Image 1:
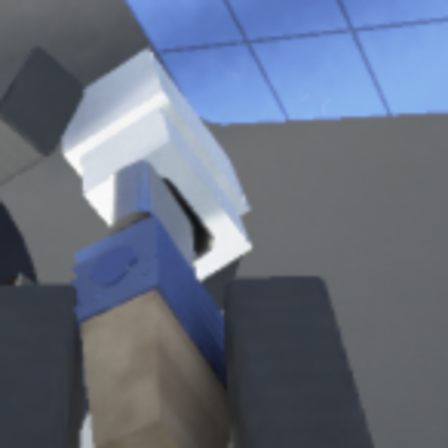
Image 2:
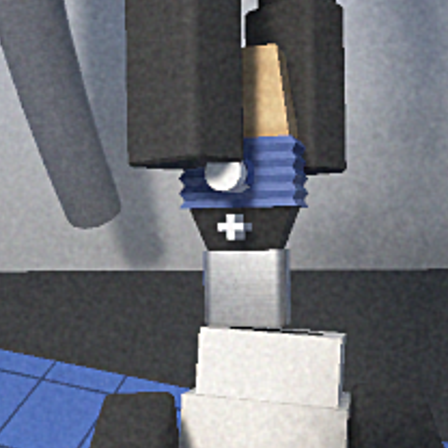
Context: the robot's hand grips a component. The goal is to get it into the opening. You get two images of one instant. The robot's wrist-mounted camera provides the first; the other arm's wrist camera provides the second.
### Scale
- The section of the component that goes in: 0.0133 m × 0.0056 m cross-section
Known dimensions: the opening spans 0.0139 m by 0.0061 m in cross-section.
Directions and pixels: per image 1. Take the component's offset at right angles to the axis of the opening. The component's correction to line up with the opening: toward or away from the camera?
Away
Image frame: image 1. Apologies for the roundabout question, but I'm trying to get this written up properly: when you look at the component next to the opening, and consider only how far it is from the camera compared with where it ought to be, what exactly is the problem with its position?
It's too close to the camera
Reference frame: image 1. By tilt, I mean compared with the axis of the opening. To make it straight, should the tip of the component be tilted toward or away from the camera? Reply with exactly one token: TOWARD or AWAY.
TOWARD
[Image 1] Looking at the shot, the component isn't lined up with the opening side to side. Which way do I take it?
Right
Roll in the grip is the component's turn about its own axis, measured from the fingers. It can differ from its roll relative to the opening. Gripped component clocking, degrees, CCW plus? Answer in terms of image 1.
+28°
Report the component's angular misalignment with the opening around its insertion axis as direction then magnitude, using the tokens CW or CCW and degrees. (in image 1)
CW 4
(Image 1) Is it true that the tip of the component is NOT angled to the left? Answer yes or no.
yes
